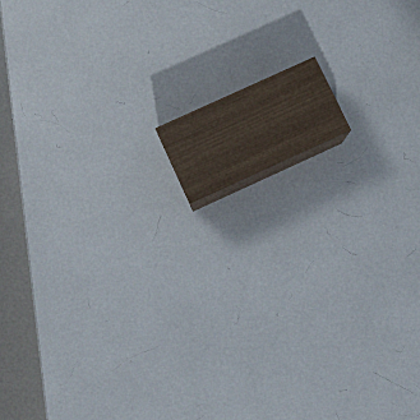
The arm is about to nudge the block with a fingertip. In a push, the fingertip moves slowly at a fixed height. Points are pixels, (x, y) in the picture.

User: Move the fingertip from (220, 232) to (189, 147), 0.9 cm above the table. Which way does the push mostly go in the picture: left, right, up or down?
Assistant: up

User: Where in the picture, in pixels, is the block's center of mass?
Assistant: (252, 136)

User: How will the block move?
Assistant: It slides, and turns clockwise by about 40° (seen from above).
